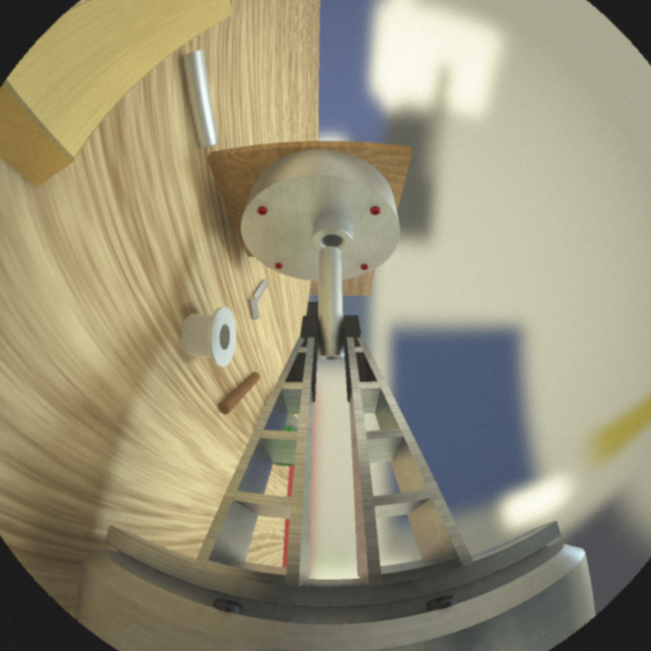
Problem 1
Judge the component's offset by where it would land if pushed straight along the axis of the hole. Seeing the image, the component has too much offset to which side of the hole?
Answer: The left
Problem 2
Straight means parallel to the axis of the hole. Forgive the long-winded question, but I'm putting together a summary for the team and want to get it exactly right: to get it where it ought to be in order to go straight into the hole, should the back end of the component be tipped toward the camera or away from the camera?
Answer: Toward
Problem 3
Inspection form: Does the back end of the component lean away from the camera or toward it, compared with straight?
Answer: The back end leans 3° away from the camera.
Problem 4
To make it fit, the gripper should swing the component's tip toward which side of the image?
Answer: Right
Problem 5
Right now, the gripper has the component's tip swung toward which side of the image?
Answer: Left
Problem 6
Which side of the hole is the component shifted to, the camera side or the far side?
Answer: The camera side, 2.8 mm.
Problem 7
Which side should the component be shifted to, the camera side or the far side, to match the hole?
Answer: The far side, 2.8 mm.
